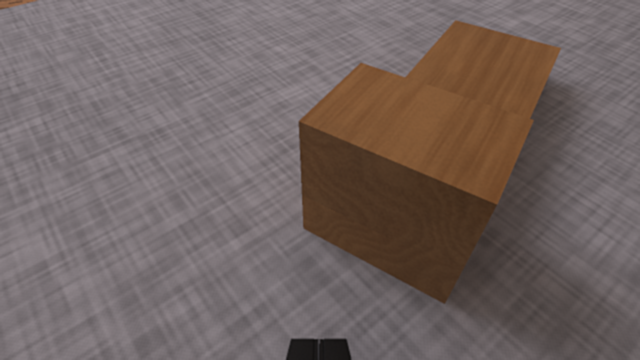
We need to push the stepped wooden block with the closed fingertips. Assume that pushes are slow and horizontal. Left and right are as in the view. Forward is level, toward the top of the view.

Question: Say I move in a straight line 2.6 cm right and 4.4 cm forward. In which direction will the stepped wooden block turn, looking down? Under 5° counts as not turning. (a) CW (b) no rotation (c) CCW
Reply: b

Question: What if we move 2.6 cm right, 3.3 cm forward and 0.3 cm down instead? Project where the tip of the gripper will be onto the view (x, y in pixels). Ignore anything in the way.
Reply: (403, 253)
